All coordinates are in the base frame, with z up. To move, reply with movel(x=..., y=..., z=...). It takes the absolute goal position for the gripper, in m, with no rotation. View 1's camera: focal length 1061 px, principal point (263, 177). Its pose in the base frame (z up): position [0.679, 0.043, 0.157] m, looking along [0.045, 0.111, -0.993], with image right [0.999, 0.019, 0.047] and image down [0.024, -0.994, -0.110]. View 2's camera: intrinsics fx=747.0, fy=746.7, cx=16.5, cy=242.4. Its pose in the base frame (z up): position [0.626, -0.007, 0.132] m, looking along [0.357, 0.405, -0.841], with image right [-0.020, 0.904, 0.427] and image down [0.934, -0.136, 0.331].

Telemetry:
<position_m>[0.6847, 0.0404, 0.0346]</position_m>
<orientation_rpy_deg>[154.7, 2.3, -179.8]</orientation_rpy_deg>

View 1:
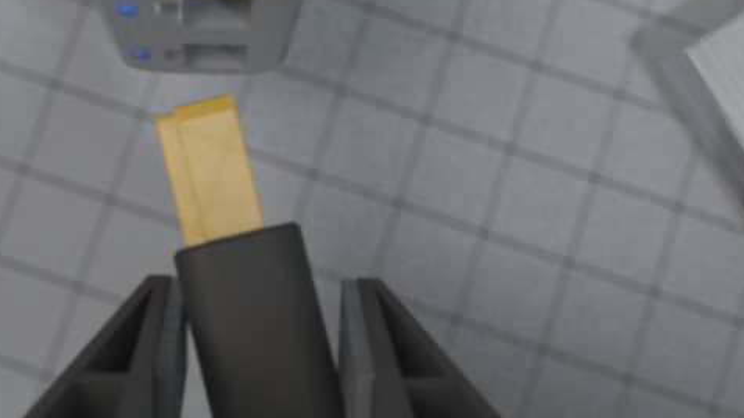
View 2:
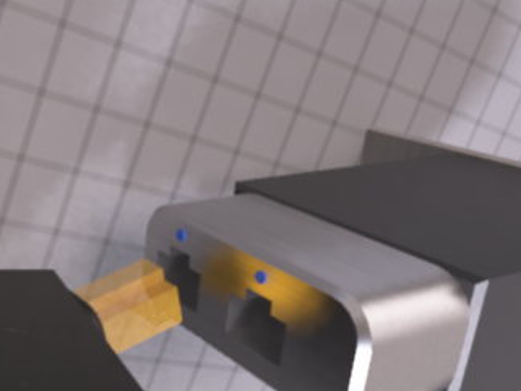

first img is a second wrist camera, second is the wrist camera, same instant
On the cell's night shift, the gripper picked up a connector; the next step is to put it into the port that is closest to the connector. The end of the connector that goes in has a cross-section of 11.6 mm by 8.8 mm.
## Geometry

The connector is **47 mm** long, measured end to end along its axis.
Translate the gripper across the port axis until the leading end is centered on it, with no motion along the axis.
movel(x=0.6858, y=0.0404, z=0.0302)
